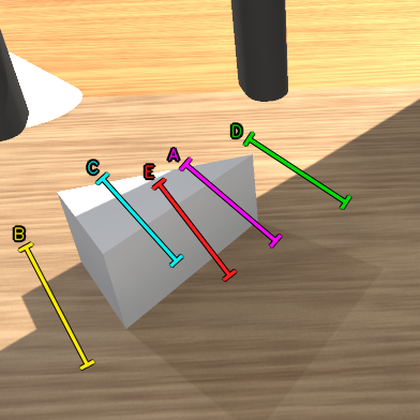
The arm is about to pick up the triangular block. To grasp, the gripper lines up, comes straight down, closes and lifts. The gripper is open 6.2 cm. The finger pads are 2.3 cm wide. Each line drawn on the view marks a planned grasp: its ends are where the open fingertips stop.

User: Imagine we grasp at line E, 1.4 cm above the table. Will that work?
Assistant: Yes.
